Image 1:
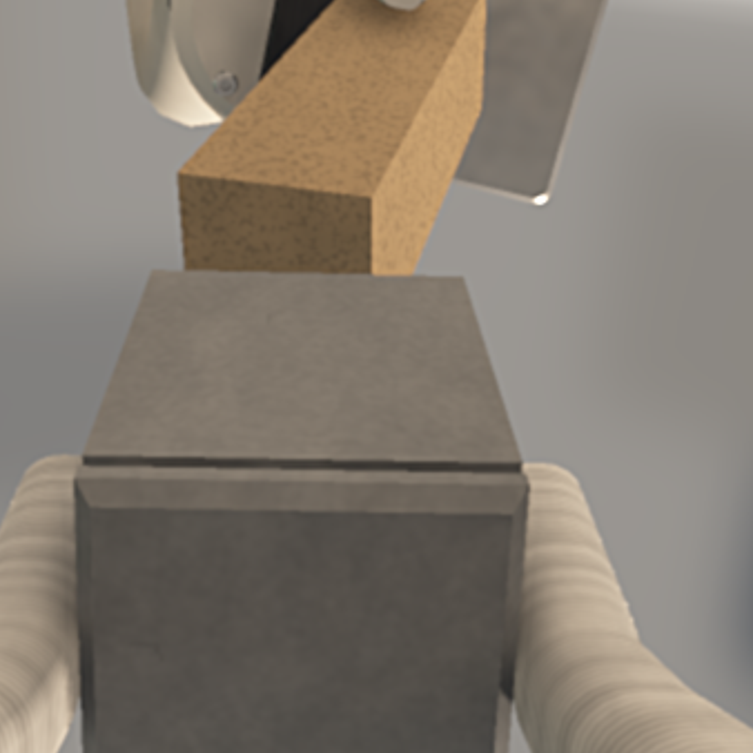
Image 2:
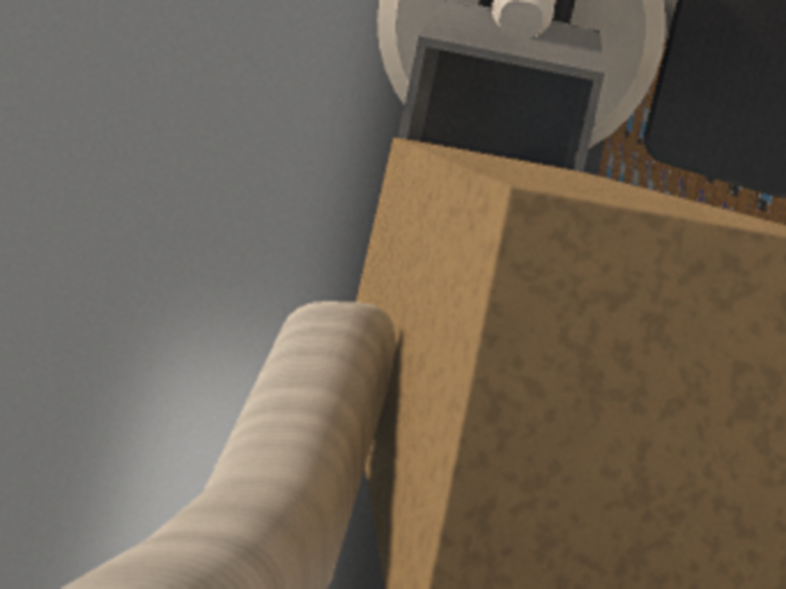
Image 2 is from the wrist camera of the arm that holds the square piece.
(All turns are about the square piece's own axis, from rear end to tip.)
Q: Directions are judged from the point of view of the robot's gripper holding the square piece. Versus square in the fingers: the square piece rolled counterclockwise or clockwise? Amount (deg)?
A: 9° clockwise

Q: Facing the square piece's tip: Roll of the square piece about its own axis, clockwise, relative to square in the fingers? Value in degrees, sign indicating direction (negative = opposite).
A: -9
